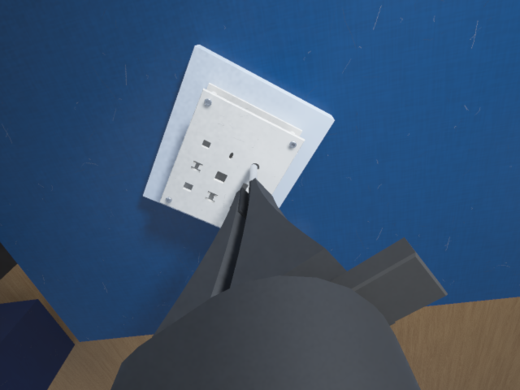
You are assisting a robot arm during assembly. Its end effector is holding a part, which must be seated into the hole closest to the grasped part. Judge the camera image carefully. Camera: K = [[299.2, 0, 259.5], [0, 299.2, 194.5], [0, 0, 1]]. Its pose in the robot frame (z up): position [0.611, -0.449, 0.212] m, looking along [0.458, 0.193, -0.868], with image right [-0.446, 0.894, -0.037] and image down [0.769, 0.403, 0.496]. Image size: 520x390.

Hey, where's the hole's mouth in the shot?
[255, 167]
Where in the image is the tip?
[253, 167]
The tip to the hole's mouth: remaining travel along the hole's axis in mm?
2.0 mm
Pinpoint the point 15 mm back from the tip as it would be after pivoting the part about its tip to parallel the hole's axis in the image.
[252, 177]
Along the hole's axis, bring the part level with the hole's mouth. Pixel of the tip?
[253, 166]
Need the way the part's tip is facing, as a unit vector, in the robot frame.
[0.05, -0.02, -1.00]
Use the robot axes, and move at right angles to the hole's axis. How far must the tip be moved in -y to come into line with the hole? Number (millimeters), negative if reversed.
-1.1
